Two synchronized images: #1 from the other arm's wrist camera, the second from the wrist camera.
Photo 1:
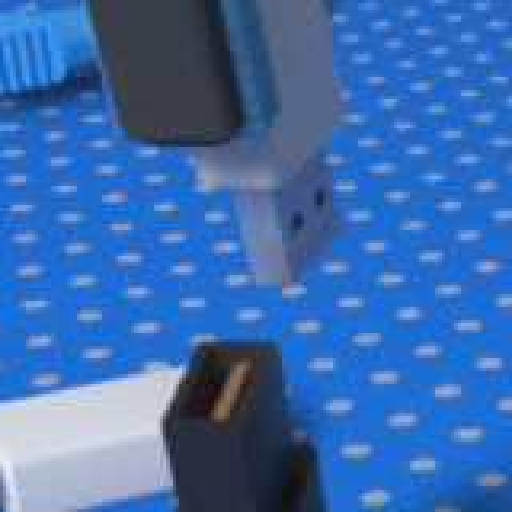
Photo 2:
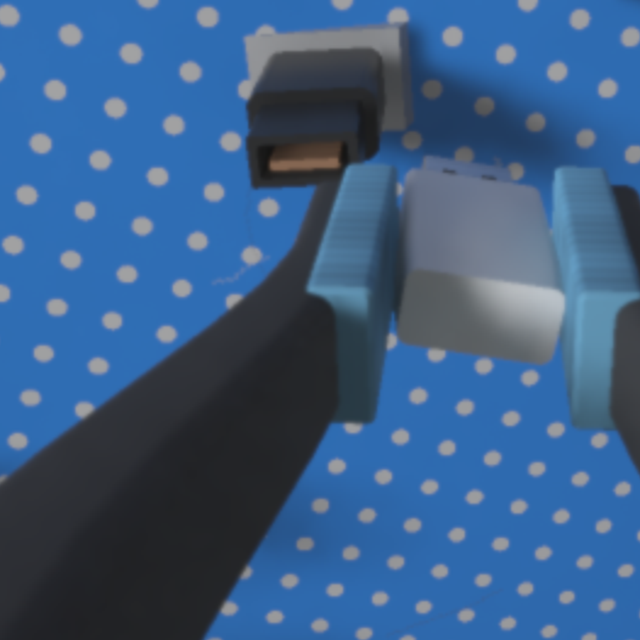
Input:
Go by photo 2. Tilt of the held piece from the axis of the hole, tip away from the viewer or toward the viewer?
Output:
Away

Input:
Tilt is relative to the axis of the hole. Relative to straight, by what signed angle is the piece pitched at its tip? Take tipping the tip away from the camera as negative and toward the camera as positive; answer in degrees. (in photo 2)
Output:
-4°

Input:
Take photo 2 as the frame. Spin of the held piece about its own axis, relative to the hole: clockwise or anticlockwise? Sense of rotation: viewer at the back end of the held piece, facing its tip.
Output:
Clockwise

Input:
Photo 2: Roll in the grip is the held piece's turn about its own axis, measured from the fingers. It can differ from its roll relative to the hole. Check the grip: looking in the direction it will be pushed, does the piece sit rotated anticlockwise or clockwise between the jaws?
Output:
It sits rotated clockwise between the jaws.

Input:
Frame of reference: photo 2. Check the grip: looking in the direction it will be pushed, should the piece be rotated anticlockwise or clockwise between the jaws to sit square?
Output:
It should be rotated anticlockwise between the jaws.
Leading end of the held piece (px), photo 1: x=299, y=258
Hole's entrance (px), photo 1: x=220, y=382
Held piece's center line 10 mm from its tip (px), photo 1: x=279, y=170
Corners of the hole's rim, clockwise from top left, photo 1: x=209, y=348, x=262, y=348, x=232, y=418, x=176, y=418
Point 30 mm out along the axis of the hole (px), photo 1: x=165, y=94
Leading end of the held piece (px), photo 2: x=464, y=176
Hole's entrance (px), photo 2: x=303, y=160
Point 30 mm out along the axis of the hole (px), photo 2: x=272, y=264
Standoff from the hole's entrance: 1 mm
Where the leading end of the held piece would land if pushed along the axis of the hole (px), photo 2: x=464, y=173
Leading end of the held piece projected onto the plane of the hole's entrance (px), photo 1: x=301, y=269
